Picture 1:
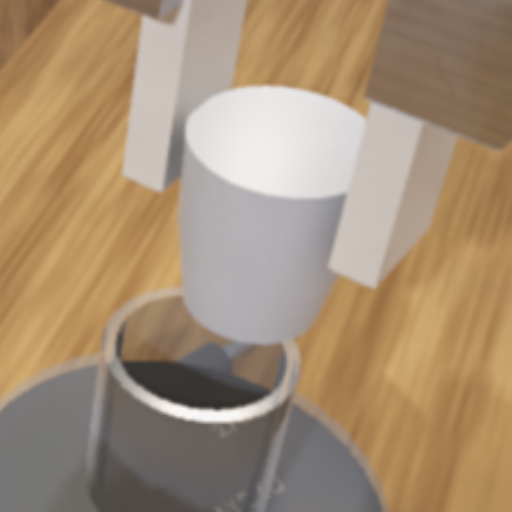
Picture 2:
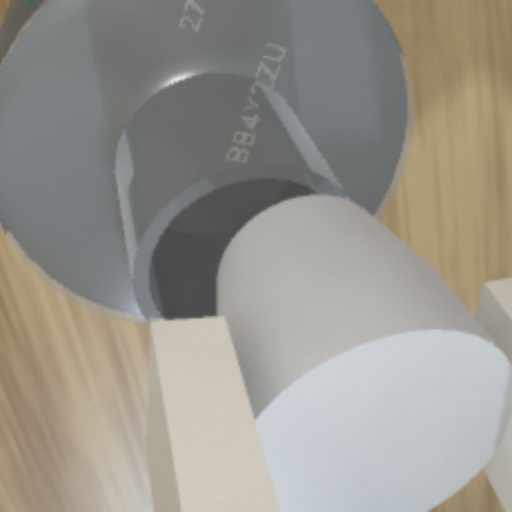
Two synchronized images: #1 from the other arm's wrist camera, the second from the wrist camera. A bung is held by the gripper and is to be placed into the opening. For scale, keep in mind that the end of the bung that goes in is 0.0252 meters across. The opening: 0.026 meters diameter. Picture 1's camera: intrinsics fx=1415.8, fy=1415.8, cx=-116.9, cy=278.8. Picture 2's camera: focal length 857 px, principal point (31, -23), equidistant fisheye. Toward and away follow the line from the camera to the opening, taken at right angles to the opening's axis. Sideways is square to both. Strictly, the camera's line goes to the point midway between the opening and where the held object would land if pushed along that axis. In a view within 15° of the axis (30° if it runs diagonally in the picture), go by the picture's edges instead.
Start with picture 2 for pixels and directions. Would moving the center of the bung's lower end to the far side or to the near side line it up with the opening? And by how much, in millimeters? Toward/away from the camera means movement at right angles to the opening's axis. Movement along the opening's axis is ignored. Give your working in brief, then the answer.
Picture 2: leading end at (302, 270), opening at (250, 268)
Picture 1: leading end at (249, 298), opening at (200, 350)
Let g be the gap along the axis, d the offset away from picture 2's camera, and s the offset to the right in picture 2
s ≈ 5.6 mm
In picture 2 it looks 2.5 mm out along the axis: 0.6 g + 0.8 d - 0.03 s = 2.5
In picture 1 it looks 9.1 mm out along the axis: 0.74 g - 0.67 d - 0.01 s = 9.1
Solving: g = 9.2 mm, d = -3.5 mm
So: 3.5 mm to the far side
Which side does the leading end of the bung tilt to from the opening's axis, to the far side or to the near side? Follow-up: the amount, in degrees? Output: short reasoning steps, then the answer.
Leading end at (302, 270)
20 mm back along its center line: (353, 382)
If it were straight, that would be at (353, 382)
The difference has a component of 0.0 px to the near side
At about 6.85 px/mm, that's 0.0 / 6.85 = 0.0 mm
Its rear end leans asin(0.0 / 20) = 0° that way
So: 0°
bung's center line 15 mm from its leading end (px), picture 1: (266, 220)
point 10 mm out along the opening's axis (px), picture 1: (210, 301)
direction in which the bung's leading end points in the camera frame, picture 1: [0.00, 0.76, 0.65]
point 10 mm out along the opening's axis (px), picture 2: (268, 315)
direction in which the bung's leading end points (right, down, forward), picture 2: [0.02, -0.26, 0.97]
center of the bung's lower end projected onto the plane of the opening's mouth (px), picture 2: (283, 229)
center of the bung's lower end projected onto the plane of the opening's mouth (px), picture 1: (240, 343)
